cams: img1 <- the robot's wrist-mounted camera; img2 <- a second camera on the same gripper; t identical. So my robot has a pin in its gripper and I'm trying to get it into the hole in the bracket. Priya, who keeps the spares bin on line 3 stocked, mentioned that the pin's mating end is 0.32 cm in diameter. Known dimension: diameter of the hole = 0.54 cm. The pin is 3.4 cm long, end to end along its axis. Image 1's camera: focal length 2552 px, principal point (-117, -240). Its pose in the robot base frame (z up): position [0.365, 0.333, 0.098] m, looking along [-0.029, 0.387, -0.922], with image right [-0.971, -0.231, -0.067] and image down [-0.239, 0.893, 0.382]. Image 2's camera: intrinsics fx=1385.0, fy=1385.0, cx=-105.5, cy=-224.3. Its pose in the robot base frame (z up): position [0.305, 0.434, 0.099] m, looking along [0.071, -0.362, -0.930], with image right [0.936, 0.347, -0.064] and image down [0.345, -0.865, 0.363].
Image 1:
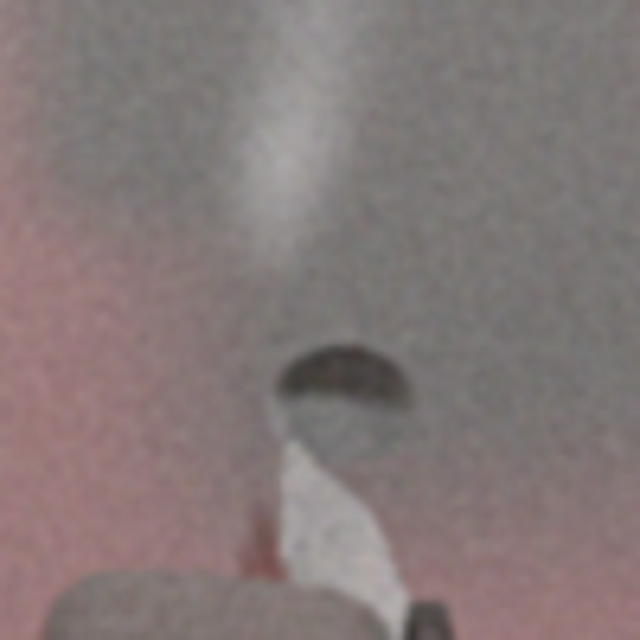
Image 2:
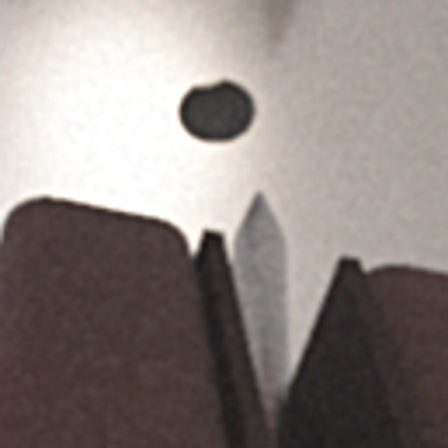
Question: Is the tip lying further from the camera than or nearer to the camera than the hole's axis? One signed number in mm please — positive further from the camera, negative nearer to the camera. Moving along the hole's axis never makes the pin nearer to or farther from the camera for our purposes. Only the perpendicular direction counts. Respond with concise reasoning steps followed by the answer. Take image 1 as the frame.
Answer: Image 1: tip at (291, 447), hole at (342, 405)
Image 2: tip at (259, 193), hole at (216, 111)
Let g be the gap along the axis, d the offset away from image 1's camera, and s the offset to the right in image 1
s ≈ -2.0 mm
In image 1 it looks 1.2 mm out along the axis: 0.6 g + 0.8 d + 0.01 s = 1.2
In image 2 it looks 5.5 mm out along the axis: 0.58 g - 0.79 d - 0.19 s = 5.5
Solving: g = 5.4 mm, d = -2.5 mm
=> -2.5
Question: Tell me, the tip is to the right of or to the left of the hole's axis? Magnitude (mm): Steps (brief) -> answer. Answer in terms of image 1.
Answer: Tip at (291, 447), hole at (342, 405)
Gap along the axis ≈ 5.4 mm
Pushed straight in, it lands at (279, 354)
Its miss has a component of 55.3 px to the left
Scale that way ≈ 27.2 px/mm
Offset = 55.3 / 27.2 = 2.0 mm
=> Left, 2.0 mm
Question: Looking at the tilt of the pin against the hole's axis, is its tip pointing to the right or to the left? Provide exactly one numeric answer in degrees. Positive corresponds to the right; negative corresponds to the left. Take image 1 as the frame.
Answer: -10
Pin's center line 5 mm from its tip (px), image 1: (328, 539)
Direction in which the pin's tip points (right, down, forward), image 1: [-0.10, -0.37, 0.93]
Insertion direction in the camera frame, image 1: [0.07, -0.38, 0.92]
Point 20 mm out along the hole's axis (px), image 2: (271, 327)
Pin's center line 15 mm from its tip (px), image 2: (261, 363)
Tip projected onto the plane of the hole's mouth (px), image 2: (245, 142)
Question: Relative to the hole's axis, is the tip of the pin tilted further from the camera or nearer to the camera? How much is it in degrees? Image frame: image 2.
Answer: Further, 3°
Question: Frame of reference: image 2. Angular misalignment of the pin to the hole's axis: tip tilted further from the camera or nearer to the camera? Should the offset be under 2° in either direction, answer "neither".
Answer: Further
